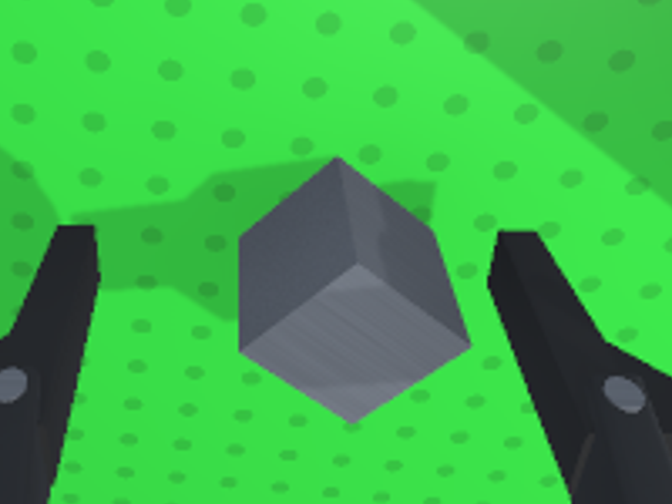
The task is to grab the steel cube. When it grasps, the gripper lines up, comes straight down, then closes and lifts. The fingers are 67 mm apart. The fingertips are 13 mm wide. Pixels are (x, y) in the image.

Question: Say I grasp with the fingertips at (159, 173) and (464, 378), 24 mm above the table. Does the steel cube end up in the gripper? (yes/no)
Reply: yes
